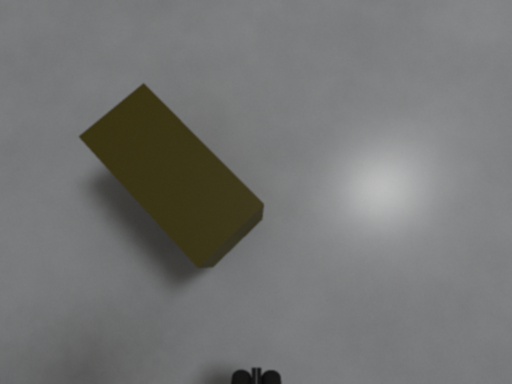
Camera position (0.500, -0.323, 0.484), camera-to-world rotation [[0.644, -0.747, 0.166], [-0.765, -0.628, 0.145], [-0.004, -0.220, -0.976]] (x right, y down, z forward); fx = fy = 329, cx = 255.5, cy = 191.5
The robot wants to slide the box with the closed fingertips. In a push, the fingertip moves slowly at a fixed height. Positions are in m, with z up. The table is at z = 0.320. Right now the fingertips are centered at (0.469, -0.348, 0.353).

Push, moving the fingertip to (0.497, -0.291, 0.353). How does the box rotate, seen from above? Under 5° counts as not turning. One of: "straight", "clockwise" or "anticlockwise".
straight

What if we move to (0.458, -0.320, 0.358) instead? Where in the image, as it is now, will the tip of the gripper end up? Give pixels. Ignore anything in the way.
(171, 354)
